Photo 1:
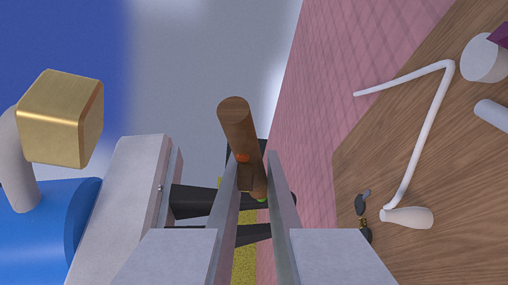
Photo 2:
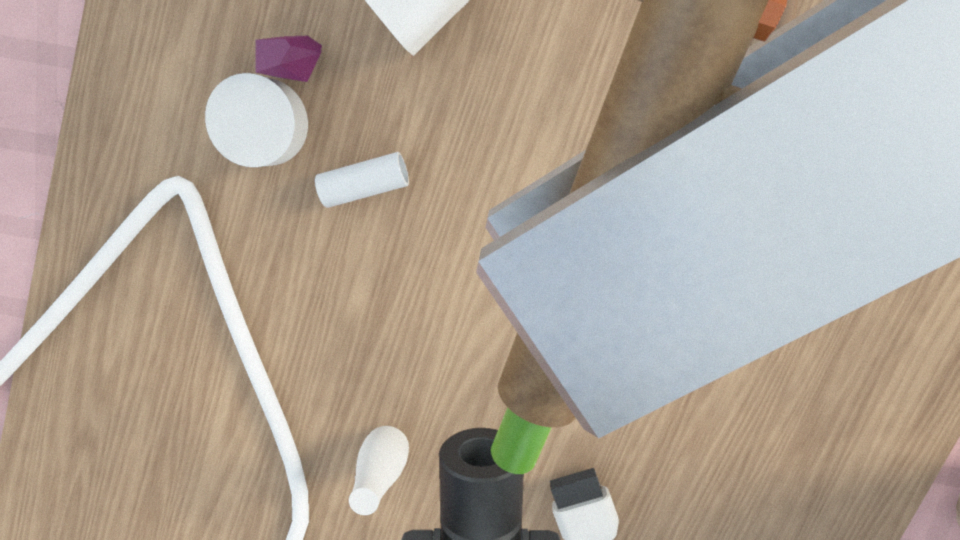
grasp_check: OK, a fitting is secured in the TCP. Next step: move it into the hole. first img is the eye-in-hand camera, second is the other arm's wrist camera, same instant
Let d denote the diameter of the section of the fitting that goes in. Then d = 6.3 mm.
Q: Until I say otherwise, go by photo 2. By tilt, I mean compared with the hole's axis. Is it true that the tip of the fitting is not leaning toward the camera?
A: Yes
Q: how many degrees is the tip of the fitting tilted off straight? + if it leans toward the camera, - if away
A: -6°
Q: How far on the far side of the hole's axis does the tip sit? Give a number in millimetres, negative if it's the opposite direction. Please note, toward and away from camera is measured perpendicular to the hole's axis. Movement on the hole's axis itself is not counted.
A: -14
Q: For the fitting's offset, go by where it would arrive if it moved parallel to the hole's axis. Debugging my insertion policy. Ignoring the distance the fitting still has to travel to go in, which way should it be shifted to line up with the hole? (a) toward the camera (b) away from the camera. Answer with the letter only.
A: b
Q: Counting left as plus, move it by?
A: 5 mm
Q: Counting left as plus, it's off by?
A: -5 mm
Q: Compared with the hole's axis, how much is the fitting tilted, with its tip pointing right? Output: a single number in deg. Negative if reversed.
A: -16
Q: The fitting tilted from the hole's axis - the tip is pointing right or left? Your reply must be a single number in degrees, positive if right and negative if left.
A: -16
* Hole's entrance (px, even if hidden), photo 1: [284, 198]
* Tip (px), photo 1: [261, 196]
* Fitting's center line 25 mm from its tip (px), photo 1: [255, 179]
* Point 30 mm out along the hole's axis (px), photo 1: [286, 164]
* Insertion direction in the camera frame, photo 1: [0.03, 0.72, 0.70]
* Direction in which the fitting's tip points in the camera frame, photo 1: [0.13, 0.49, 0.86]
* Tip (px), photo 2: [512, 456]
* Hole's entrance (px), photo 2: [481, 451]
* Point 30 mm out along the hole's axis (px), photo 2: [482, 280]
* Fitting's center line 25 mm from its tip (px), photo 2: [576, 306]
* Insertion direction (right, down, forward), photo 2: [0.00, 0.94, 0.35]
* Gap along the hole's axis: 10 mm
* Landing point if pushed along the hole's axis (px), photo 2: [511, 512]
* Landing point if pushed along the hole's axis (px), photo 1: [261, 206]
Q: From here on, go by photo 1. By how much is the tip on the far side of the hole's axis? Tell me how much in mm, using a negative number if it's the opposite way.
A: -6
